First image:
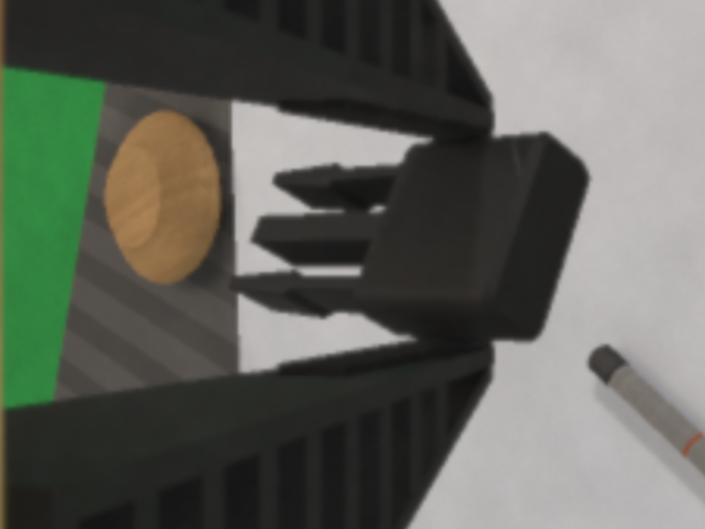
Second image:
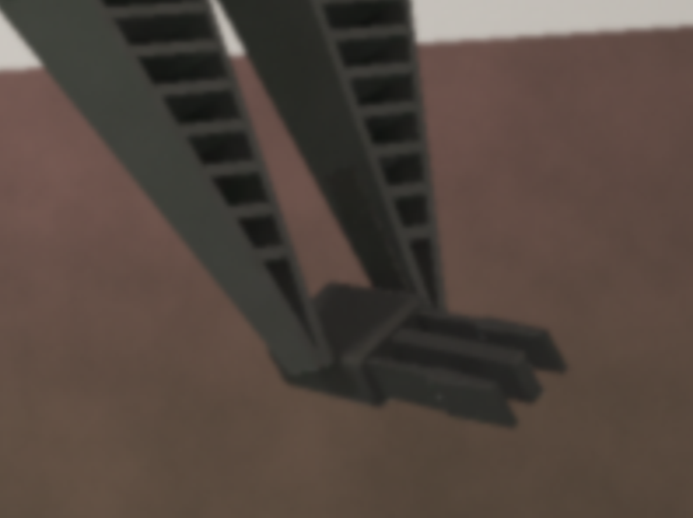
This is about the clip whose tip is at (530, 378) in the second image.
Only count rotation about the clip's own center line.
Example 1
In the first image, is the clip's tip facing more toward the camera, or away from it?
away

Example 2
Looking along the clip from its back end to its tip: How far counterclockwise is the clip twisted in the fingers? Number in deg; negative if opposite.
-26

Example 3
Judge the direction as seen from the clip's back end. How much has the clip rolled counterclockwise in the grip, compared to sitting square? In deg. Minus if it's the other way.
-26

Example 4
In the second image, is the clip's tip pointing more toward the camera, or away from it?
toward

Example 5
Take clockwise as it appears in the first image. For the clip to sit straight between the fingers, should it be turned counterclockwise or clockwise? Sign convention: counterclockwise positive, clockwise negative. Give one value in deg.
+26

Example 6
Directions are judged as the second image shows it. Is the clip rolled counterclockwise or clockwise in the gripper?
counterclockwise
